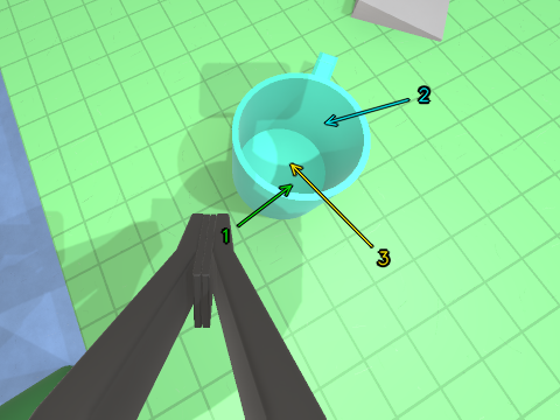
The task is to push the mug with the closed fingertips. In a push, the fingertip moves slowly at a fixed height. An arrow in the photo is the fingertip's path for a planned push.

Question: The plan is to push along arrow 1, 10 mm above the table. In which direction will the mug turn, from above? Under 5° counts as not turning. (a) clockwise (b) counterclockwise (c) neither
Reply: b
